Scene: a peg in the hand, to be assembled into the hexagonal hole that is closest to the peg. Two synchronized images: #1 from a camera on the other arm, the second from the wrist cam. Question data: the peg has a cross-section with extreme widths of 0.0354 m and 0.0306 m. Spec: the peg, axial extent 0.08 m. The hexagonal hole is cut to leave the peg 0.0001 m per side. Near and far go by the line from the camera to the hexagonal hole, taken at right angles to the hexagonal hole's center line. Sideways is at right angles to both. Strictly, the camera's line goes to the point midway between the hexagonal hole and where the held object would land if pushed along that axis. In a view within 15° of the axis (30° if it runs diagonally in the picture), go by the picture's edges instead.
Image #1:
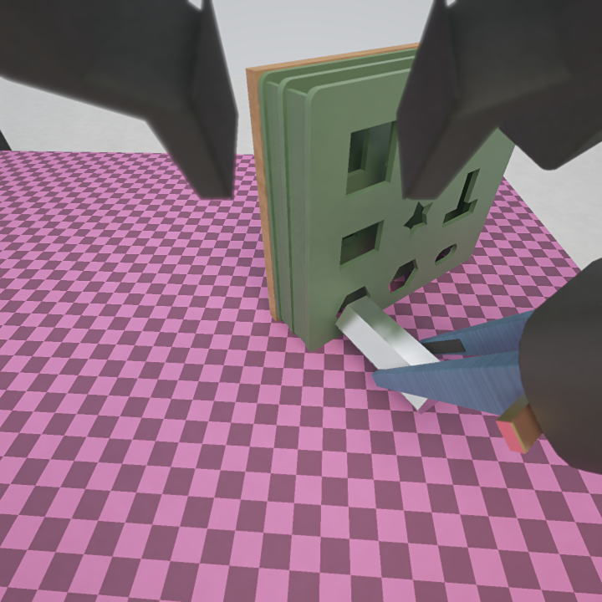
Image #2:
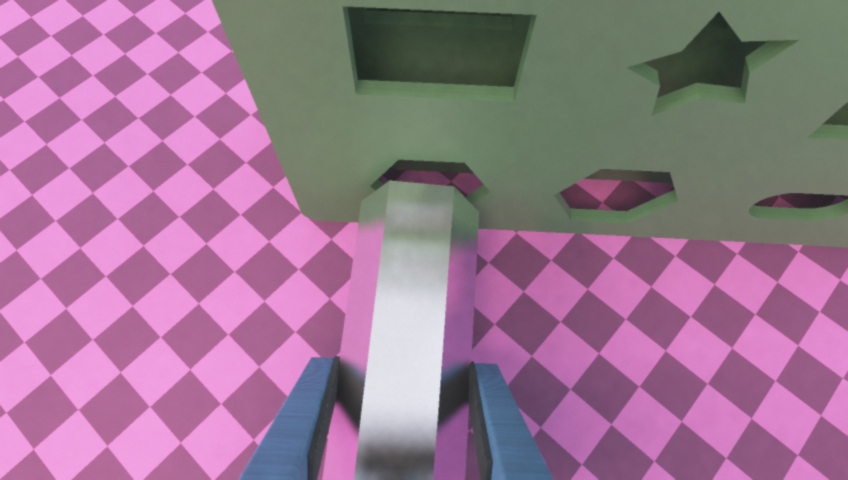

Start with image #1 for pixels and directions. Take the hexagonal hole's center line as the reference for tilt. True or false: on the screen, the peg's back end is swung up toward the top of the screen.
False
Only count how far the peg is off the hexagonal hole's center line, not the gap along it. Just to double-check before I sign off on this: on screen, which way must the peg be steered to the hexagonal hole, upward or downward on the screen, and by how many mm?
Upward, 5 mm
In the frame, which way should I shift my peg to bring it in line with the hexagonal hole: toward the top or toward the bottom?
top
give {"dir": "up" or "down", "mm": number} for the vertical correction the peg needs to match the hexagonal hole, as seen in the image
{"dir": "up", "mm": 5}
